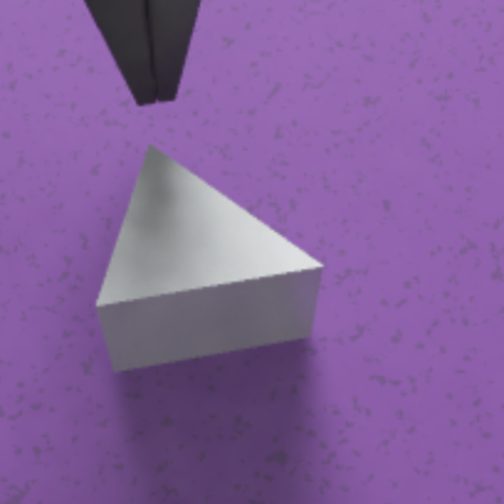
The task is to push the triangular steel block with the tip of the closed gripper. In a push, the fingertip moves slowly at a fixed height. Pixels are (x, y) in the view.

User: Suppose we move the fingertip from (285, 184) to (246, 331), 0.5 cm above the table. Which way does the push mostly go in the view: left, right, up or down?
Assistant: down

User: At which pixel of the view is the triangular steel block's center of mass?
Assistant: (192, 275)

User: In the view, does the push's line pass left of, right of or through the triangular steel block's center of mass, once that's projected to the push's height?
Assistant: Right of it

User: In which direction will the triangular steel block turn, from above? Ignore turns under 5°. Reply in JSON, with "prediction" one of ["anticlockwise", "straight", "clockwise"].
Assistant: {"prediction": "clockwise"}
